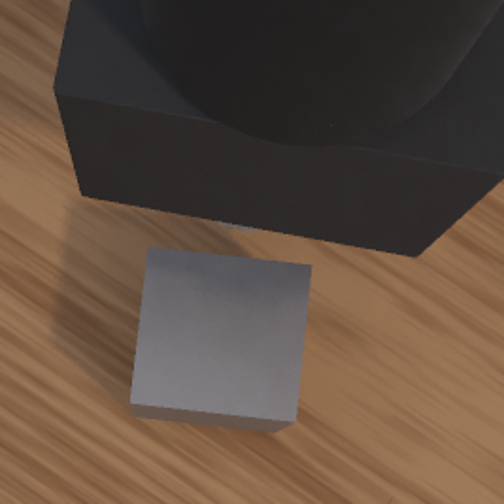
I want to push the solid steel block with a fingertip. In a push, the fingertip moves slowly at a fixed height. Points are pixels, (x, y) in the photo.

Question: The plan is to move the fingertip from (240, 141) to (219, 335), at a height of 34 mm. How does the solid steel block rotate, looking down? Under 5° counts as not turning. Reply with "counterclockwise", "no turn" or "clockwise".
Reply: no turn
